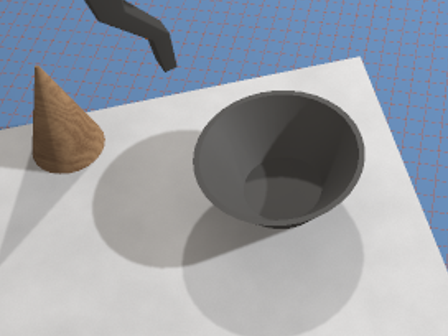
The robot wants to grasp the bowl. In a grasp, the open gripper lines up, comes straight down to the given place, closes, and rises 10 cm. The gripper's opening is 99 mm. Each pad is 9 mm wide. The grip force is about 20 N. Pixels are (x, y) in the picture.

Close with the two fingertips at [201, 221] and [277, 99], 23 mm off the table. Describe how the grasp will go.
It's held firmly, and lifts cleanly.
